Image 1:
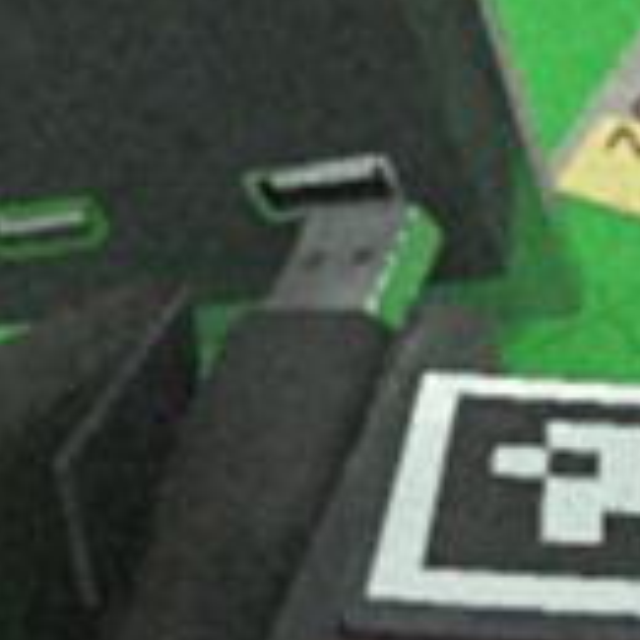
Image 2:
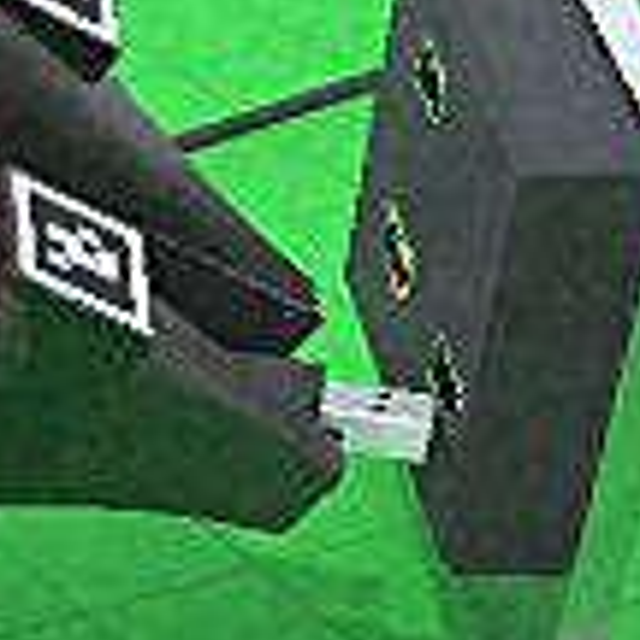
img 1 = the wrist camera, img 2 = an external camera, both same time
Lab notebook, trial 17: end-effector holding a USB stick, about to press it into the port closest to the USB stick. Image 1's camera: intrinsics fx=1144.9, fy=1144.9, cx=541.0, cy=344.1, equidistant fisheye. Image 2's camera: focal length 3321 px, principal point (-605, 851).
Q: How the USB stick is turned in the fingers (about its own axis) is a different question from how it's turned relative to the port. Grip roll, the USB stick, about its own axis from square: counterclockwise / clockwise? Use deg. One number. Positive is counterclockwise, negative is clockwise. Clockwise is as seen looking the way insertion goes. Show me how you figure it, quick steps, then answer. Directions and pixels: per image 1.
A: Across its leading end, its midline runs from (362, 206) to (388, 238)
Square in the fingers, that would run from (373, 207) to (378, 237)
So it's rolled about 27° counterclockwise
Answer: +27
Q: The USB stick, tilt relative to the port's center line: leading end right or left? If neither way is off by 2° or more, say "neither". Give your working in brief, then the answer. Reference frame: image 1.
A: Leading end at (375, 222)
30 mm back along its center line: (238, 527)
If it were straight, that would be at (322, 535)
The difference has a component of 84.4 px left
At about 13.18 px/mm, that's 84.4 / 13.18 = 6.4 mm
Its rear end leans asin(6.4 / 30) = 12° that way, so its leading end points right
Answer: right
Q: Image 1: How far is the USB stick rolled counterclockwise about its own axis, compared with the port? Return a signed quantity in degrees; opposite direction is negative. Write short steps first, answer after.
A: Across its leading end, its midline runs from (362, 206) to (388, 238)
Matched to the port, that would run from (367, 206) to (384, 238)
So it's rolled about 13° counterclockwise
Answer: +13
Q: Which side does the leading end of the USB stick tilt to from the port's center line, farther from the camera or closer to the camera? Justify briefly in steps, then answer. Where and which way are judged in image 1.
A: If it were straight, the USB stick would be seen about 51° from end-on
It's seen about 59° from end-on
Its rear end leans 59 - 51 = 8° farther from the camera, so its leading end points closer to the camera
Answer: closer
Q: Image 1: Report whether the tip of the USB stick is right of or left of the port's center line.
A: right
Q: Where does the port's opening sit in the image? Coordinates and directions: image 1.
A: (323, 188)
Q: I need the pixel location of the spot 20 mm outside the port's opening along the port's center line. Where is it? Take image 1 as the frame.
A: (281, 381)
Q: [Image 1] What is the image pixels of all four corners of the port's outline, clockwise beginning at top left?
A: (251, 179), (380, 162), (397, 198), (271, 213)
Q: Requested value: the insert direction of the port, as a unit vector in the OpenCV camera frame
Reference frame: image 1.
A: [0.06, -0.83, 0.56]
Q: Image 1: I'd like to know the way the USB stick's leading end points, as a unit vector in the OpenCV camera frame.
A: [0.29, -0.83, 0.48]
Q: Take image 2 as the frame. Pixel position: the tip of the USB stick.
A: (431, 429)
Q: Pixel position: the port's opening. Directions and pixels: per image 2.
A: (445, 384)
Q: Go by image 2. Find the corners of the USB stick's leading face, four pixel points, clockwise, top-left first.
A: (437, 395), (432, 424), (425, 464), (429, 434)
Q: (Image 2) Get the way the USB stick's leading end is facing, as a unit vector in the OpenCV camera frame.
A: [0.95, 0.18, -0.26]
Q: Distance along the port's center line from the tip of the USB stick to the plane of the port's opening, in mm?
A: 1.6 mm
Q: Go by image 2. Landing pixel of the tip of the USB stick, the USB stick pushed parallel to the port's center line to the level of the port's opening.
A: (446, 429)
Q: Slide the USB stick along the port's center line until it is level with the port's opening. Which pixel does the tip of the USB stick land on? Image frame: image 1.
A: (378, 208)
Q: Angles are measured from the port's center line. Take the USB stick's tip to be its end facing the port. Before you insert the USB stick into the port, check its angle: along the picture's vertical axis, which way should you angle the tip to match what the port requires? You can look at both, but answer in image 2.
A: Up
